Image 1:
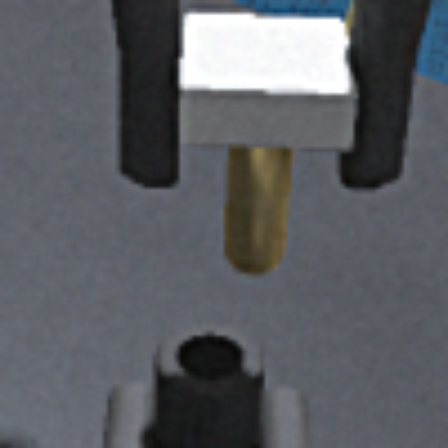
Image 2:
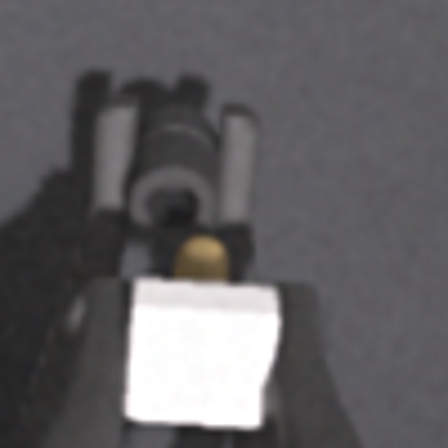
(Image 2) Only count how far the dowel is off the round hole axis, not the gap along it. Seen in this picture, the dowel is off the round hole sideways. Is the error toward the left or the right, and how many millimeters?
Toward the right, 5.0 mm
